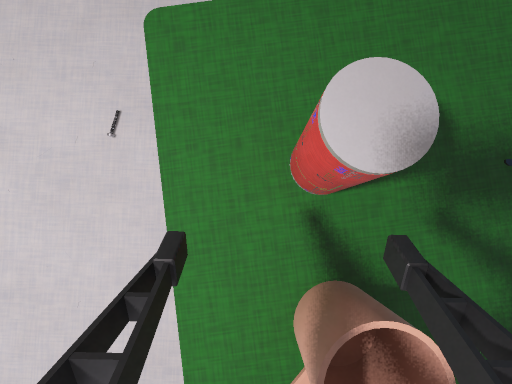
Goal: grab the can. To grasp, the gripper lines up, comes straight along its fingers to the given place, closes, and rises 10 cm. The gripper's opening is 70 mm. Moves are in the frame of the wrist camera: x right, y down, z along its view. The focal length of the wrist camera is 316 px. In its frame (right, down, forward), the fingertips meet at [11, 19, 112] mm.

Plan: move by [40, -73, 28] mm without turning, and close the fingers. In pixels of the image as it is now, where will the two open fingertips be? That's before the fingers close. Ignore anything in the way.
[291, 69] and [449, 71]

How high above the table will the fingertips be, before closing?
136 mm

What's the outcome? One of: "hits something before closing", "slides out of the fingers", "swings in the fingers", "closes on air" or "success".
slides out of the fingers

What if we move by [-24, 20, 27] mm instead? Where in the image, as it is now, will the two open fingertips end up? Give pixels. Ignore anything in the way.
[144, 280] and [304, 282]

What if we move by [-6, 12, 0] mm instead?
[169, 276] and [367, 279]

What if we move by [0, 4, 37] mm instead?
[204, 238] and [352, 240]

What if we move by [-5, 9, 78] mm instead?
[206, 238] and [323, 239]
